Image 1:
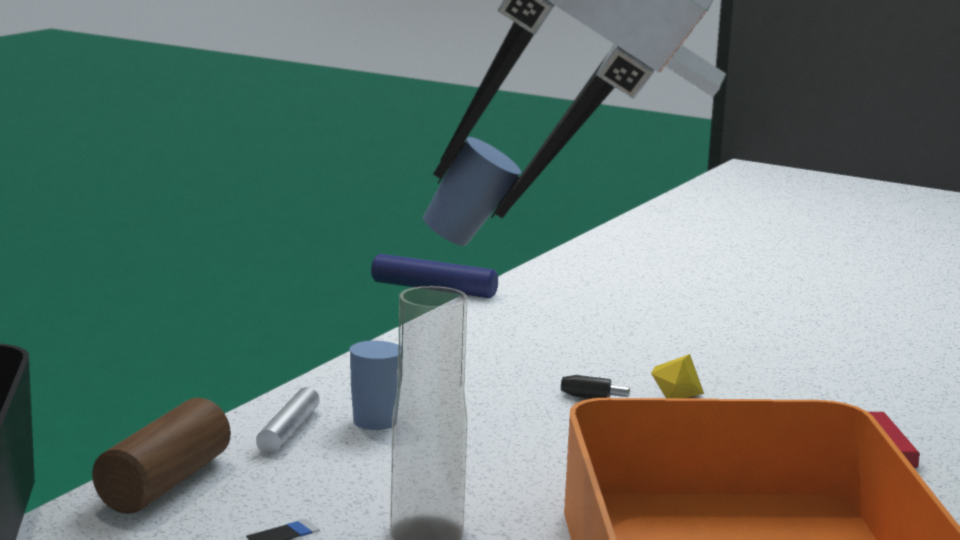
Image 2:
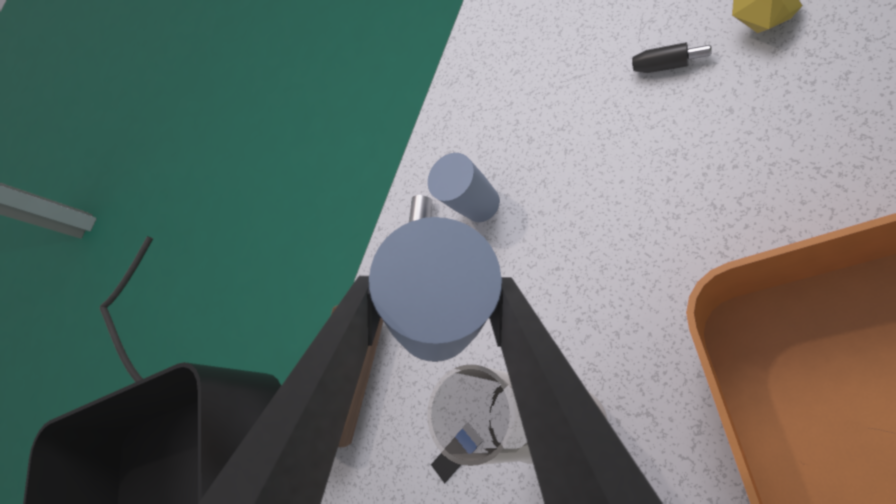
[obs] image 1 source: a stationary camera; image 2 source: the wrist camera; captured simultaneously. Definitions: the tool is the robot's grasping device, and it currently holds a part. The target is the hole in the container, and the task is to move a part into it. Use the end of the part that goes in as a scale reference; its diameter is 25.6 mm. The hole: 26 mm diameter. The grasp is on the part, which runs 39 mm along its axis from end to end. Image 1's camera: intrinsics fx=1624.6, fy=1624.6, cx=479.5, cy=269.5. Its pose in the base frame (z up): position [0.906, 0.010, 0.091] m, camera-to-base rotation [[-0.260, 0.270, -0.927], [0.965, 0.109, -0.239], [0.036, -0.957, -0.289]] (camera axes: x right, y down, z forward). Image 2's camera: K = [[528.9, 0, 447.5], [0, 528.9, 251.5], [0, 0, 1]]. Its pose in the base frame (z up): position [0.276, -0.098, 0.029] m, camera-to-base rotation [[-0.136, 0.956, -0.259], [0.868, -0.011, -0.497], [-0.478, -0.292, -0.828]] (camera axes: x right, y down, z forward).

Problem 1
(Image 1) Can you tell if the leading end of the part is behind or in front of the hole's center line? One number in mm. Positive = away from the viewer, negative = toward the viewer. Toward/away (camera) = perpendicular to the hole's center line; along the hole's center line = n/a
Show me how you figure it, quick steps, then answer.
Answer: Image 1: tip at (445, 230), hole at (433, 296)
Image 2: tip at (435, 320), hole at (469, 413)
Let g be the gap along the axis, d the offset away from image 1's camera, and s the offset to the right in image 1
s ≈ 4.0 mm
In image 1 it looks 28.6 mm out along the axis: 0.95 g + 0.31 d = 28.6
In image 2 it looks -23.5 mm across the axis (down is positive): -0.98 d - 0.22 s = -23.5
Solving: g = 22.6 mm, d = 23.1 mm
So: 23.1
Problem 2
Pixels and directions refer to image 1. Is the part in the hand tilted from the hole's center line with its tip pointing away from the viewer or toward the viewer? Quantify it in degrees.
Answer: 3° away
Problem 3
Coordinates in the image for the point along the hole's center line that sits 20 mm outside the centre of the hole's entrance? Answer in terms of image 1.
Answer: (435, 250)
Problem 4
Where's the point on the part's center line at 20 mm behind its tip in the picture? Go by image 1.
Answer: (469, 192)
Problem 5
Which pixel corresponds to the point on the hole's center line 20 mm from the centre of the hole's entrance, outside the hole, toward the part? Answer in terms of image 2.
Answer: (435, 410)
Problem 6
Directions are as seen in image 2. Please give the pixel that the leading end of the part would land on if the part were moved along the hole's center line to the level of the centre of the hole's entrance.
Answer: (471, 334)
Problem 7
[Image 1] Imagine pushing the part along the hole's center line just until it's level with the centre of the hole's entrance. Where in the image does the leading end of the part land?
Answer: (443, 280)
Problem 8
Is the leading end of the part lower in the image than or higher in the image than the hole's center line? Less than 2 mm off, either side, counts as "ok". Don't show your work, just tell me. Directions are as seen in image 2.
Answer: Higher
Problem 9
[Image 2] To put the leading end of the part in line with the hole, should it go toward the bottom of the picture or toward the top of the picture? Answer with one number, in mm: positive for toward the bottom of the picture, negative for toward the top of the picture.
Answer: 23.1
